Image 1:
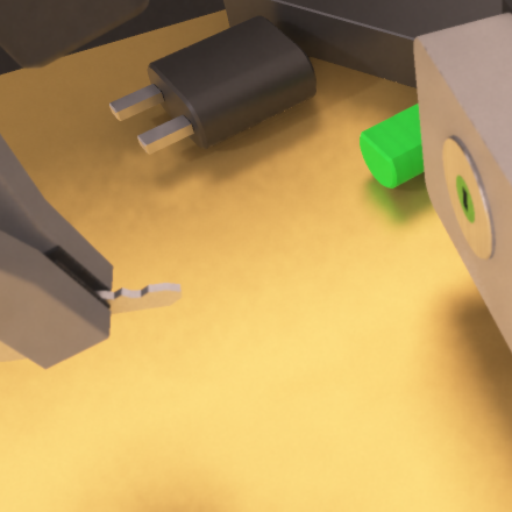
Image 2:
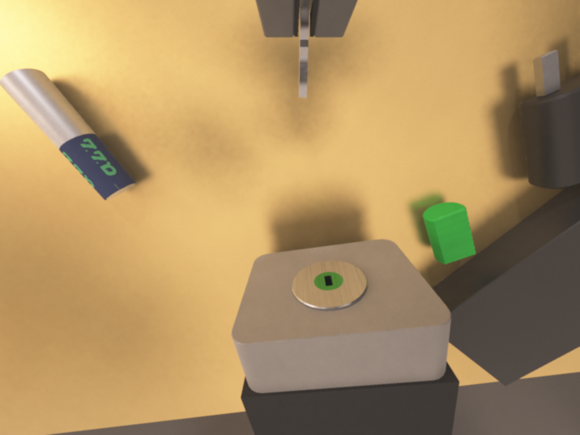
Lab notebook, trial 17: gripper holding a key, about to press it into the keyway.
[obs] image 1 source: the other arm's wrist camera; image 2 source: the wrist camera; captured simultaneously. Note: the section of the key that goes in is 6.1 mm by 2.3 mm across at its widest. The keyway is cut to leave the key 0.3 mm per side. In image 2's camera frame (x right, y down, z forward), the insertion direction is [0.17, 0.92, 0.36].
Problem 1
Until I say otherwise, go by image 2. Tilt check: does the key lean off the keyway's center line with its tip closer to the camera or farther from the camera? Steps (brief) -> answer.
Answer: Tip at [302, 97]
20 mm back along its center line: [304, 16]
If it were straight, that would be at [292, 19]
The difference has a component of 1.3 px closer to the camera
At about 1.46 px/mm, that's 1.3 / 1.46 = 0.9 mm
Its rear end leans asin(0.9 / 20) = 3° that way, so its tip points farther from the camera
So: Farther

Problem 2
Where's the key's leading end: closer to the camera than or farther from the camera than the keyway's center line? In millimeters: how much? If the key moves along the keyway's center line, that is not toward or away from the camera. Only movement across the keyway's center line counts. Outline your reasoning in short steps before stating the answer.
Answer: Image 2: tip at [302, 97], keyway at [328, 280]
Image 1: tip at [181, 290], keyway at [465, 199]
Let g be the gap along the axis, d the offset away from image 2's camera, and s the offset to the right in image 2
s ≈ -0.6 mm
In image 2 it looks 55.9 mm out along the axis: 0.8 g + 0.61 d = 55.9
In image 1 it looks 1.0 mm across the axis (down is positive): 0.67 d - 0.75 s = 1.0
Solving: g = 69.2 mm, d = 0.8 mm
So: Farther, 0.8 mm
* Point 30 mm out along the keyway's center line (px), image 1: [346, 235]
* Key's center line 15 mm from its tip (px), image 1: [113, 300]
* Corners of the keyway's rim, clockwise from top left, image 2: [324, 276], [330, 275], [332, 285], [325, 286]
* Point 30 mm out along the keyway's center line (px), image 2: [319, 214]
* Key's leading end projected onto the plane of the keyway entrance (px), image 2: [326, 279]
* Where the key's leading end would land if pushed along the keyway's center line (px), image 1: [466, 203]
